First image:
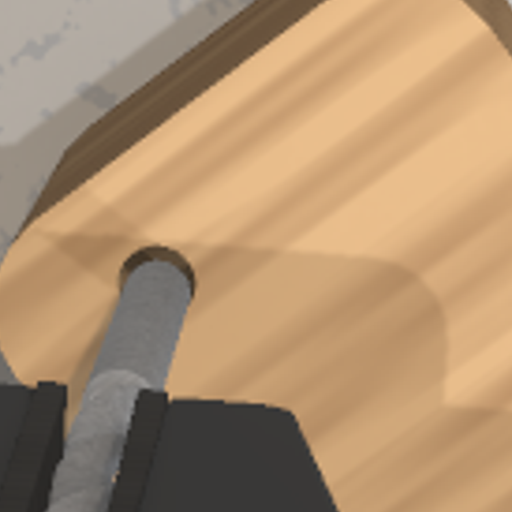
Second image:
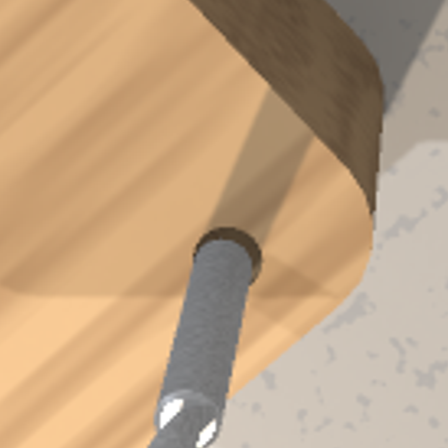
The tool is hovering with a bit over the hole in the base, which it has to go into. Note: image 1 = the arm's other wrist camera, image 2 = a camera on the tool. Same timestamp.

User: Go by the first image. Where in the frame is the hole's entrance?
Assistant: (156, 283)
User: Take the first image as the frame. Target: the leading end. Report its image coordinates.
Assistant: (157, 291)
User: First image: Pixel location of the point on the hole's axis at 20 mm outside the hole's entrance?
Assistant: (132, 354)
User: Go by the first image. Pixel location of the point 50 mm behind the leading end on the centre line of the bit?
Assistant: (86, 504)
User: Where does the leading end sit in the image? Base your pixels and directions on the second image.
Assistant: (223, 265)
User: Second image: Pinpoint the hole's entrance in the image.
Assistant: (227, 259)
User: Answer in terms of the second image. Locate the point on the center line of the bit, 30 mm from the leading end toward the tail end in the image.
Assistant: (188, 419)
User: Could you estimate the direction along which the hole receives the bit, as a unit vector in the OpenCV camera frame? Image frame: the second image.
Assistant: [0.00, -0.42, 0.91]
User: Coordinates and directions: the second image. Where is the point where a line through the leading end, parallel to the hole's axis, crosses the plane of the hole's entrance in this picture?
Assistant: (225, 258)
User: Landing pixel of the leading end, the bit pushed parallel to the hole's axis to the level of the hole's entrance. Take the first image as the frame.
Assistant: (159, 286)
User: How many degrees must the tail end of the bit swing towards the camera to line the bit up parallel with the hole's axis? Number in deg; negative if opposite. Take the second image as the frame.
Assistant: 0.0
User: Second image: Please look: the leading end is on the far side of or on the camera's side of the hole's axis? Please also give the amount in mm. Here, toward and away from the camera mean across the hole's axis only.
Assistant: Camera's side, 0.1 mm
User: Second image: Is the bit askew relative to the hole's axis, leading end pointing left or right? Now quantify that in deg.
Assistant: 0.0°
